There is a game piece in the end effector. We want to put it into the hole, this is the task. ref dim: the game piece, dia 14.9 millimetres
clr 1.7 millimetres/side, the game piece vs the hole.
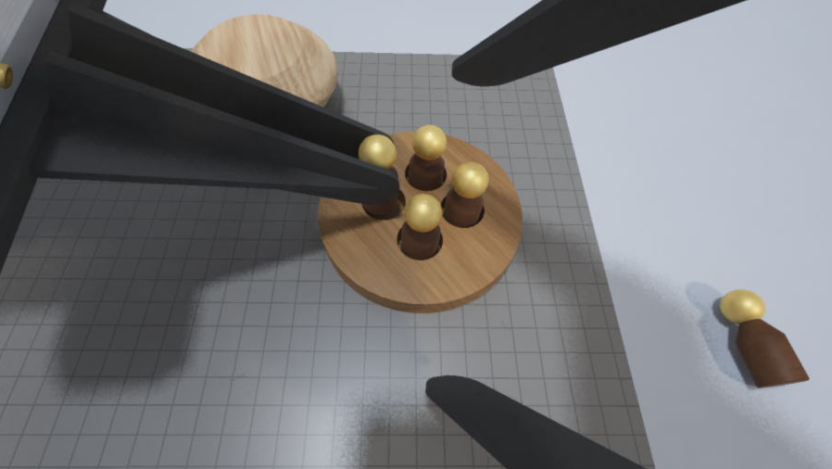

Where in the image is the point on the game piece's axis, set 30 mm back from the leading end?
(377, 151)

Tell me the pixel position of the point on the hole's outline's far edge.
(383, 183)

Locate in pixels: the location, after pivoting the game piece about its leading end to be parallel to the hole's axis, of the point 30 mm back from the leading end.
(377, 151)

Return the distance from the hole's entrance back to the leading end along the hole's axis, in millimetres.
0.3 mm

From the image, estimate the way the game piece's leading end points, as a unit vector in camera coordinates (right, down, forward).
[-0.03, 0.47, 0.88]

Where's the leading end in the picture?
(379, 200)

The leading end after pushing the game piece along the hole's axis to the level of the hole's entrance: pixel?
(379, 200)

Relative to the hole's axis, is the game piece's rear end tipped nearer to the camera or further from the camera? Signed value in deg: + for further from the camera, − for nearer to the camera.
0

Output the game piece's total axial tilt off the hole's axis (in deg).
0°
